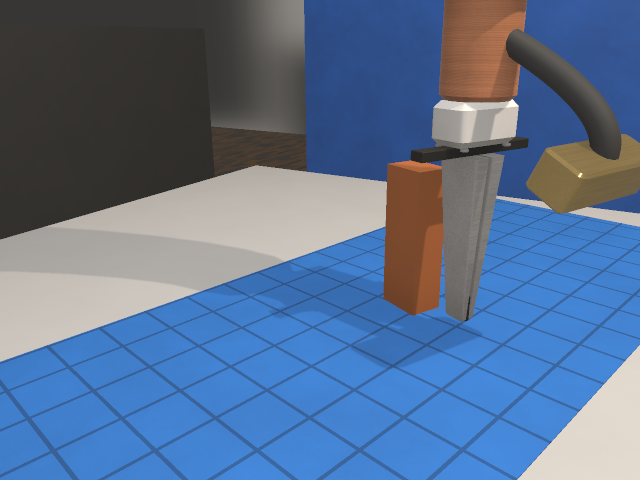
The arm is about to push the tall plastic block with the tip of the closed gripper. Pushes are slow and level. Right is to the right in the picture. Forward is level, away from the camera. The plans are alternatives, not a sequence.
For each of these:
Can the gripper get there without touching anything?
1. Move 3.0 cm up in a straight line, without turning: Yes
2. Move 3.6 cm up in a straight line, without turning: Yes
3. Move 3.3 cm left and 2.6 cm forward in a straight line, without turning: No
